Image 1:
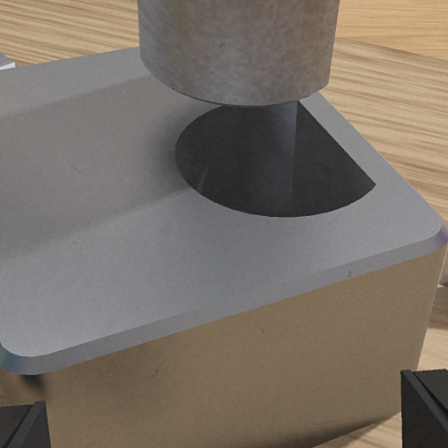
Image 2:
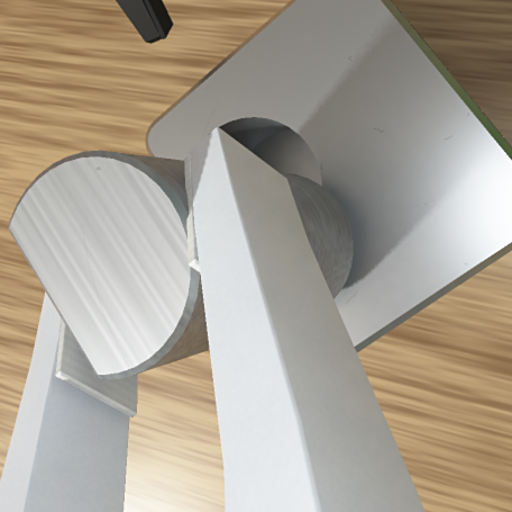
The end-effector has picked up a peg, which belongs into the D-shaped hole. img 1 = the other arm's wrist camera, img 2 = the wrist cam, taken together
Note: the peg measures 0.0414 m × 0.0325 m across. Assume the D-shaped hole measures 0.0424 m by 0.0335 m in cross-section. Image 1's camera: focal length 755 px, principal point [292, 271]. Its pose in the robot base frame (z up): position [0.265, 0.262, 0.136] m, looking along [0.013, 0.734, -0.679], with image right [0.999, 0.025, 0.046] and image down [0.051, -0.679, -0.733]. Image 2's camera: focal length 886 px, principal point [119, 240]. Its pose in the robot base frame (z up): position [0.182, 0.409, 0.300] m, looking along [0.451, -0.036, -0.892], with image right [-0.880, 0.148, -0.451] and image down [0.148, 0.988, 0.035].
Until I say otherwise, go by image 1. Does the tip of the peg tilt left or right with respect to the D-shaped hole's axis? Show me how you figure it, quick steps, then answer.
Tip at [240, 57]
10 mm back along its center line: [242, 11]
If it were straight, that would be at [240, 11]
The difference has a component of 2.3 px right
At about 5.0 px/mm, that's 2.3 / 5.0 = 0.5 mm
Its rear end leans asin(0.5 / 10) = 3° that way, so its tip points left
Answer: left
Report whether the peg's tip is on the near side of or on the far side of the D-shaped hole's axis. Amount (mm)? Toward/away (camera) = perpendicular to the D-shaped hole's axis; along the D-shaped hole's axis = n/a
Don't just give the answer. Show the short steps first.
Image 1: tip at [240, 57], D-shaped hole at [280, 151]
Image 2: tip at [279, 247], D-shaped hole at [250, 189]
Let g be the gap along the axis, d the offset away from image 1's camera, and s the offset to the right in image 1
s ≈ -8.5 mm
In image 1 it looks 19.1 mm out along the axis: 0.83 g + 0.56 d + 0.02 s = 19.1
In image 2 it looks 15.6 mm across the axis (down is positive): 0.96 d + 0.27 s = 15.6
Solving: g = 10.6 mm, d = 18.6 mm
Answer: 18.6 mm to the far side
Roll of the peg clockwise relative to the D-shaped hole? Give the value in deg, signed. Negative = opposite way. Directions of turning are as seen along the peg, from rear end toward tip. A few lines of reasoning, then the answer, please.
Across its tip, its midline runs from [172, 67] to [304, 47]
Matched to the D-shaped hole, that would run from [172, 67] to [304, 47]
So it's rolled about 0°
Answer: 0
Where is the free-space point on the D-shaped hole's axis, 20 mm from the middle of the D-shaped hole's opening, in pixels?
[284, 59]
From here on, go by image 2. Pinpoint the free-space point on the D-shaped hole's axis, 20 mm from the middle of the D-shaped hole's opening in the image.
[227, 188]
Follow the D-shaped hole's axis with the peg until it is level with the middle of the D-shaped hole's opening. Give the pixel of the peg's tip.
[290, 246]
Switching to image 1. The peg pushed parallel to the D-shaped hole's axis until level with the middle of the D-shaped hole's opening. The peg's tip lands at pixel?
[240, 102]
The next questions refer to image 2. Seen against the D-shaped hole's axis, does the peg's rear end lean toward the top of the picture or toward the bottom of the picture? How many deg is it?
1° up
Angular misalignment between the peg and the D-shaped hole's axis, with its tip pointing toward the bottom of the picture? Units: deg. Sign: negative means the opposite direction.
+1
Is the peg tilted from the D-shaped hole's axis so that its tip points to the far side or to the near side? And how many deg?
3° to the near side
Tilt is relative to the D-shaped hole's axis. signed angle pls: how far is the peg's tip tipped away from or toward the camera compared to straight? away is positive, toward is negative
-3°
